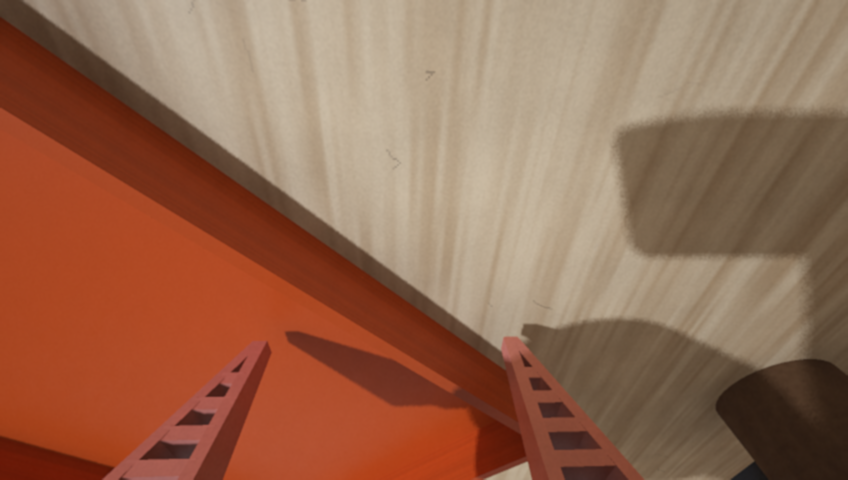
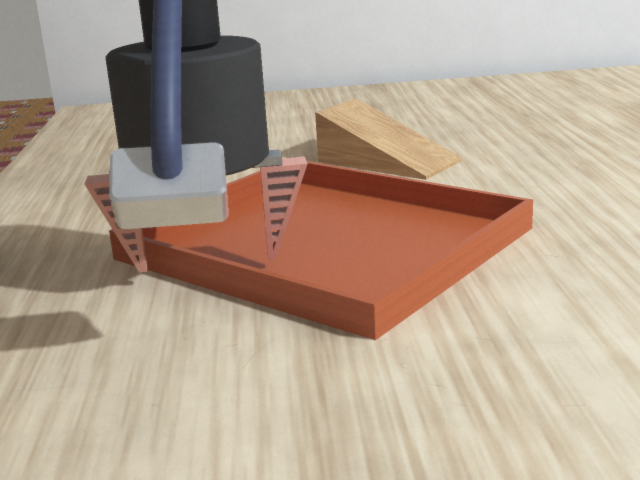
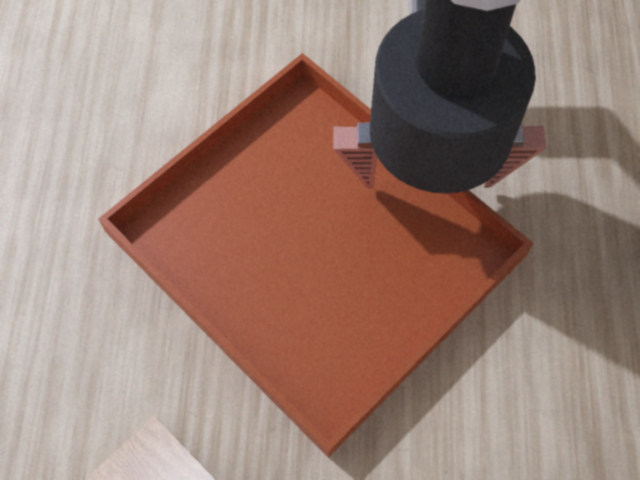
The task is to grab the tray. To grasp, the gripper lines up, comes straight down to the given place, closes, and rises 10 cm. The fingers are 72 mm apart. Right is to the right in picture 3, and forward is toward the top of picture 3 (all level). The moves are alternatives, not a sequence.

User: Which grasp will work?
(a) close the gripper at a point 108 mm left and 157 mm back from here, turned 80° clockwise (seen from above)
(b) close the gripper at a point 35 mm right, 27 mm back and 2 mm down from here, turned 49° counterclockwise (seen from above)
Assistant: (b)

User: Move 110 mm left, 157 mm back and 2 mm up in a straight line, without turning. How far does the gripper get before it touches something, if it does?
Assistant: About 13 mm

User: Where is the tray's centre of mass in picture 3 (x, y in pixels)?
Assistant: (314, 241)

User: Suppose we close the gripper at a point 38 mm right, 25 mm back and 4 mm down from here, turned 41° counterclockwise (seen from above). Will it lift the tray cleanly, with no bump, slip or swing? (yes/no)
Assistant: yes
